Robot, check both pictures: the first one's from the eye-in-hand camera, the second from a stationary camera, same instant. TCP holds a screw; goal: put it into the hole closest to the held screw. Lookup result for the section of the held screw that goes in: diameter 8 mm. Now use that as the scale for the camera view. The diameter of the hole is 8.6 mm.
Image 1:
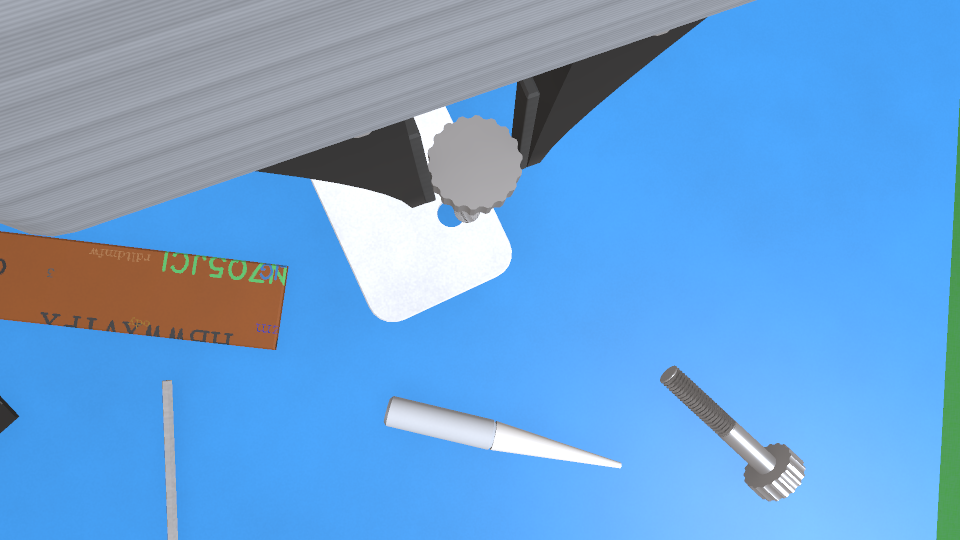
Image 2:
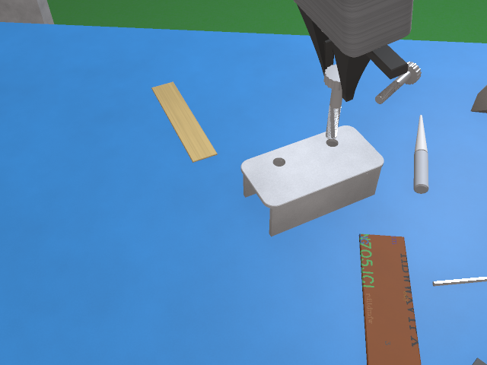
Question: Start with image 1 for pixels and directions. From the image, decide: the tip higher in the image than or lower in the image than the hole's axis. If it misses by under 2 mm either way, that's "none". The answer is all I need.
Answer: none

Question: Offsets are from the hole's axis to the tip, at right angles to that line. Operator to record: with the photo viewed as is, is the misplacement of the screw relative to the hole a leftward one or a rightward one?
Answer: Rightward

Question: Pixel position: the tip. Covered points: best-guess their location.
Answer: (466, 210)

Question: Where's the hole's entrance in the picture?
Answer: (451, 213)

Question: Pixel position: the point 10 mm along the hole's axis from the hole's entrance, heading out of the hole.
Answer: (451, 206)

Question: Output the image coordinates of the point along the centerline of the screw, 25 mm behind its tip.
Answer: (469, 192)

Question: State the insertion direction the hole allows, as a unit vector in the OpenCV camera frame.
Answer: [-0.06, 0.07, 1.00]

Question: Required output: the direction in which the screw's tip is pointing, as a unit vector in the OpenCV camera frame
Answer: [-0.06, 0.07, 1.00]

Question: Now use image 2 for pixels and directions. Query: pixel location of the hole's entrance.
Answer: (332, 142)

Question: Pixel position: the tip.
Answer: (330, 135)

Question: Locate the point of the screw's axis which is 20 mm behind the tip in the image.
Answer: (334, 113)

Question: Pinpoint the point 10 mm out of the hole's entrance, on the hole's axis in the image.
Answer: (333, 132)

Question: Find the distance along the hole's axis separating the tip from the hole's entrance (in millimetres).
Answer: 2

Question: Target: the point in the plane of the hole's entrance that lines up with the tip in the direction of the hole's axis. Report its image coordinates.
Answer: (330, 138)

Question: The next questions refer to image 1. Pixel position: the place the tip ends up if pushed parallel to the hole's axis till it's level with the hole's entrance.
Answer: (466, 211)

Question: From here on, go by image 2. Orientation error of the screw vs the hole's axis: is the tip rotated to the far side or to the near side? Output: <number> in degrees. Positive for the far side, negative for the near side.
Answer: 0

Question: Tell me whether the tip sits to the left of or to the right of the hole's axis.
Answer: left
